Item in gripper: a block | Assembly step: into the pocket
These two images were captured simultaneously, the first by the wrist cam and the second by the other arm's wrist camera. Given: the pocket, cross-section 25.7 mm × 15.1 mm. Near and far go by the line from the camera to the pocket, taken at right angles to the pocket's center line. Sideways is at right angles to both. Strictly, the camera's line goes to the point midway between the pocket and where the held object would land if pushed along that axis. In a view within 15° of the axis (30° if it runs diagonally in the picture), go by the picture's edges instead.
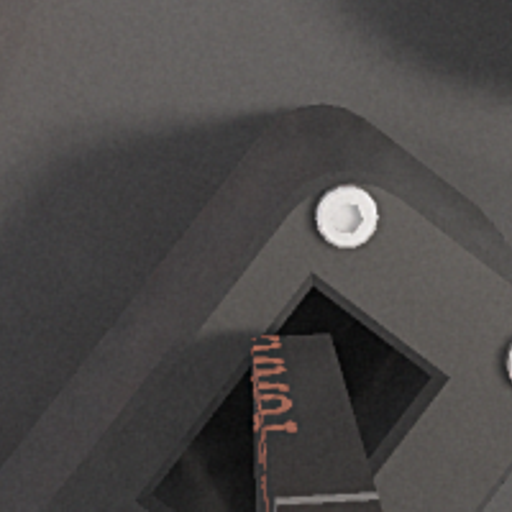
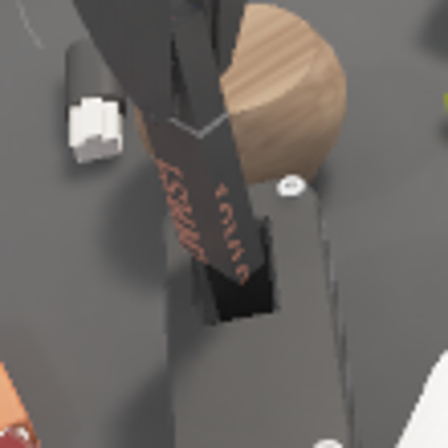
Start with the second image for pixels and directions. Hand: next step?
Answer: Twist the block 39.6° clockwise, as seen from its rear end. Then push it straight in.

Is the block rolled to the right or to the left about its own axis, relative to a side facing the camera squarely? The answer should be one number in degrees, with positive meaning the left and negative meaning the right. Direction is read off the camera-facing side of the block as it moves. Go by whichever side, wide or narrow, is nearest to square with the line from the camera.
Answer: -32.2
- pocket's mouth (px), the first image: (293, 438)
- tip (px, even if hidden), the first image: (292, 426)
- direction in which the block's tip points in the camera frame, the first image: [-0.08, 0.00, 1.00]
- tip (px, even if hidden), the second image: (223, 257)
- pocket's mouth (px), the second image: (234, 270)
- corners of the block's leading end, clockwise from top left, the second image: (188, 248), (207, 233), (259, 265), (240, 281)
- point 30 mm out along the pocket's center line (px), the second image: (208, 172)
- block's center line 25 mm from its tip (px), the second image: (201, 175)
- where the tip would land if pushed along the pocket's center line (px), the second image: (226, 266)
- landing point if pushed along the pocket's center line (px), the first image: (290, 416)
